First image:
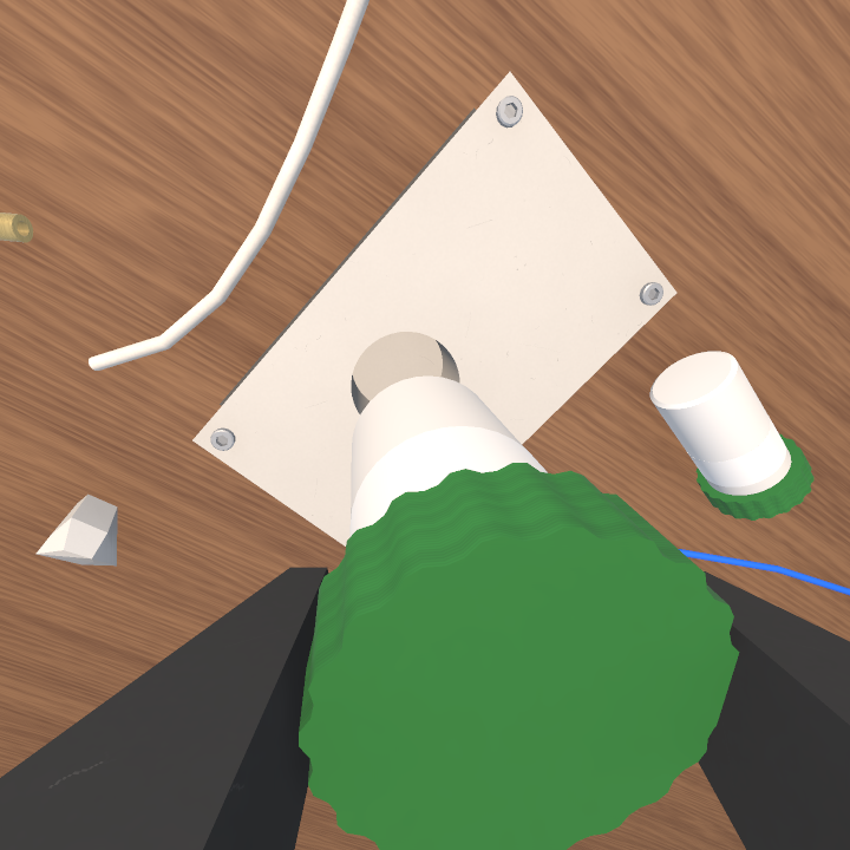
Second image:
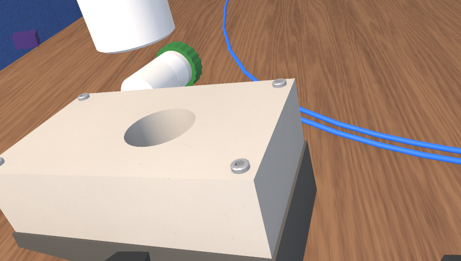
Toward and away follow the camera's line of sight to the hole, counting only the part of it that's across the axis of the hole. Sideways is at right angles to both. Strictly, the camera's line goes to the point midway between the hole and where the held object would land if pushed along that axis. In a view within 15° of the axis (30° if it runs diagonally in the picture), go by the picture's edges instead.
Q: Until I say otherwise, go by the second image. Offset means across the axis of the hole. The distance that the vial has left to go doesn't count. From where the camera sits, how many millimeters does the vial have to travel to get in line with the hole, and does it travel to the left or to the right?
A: 3 mm, to the left
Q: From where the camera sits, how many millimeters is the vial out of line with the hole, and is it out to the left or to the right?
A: 3 mm, to the right
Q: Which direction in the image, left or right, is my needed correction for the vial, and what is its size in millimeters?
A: Left, 3 mm
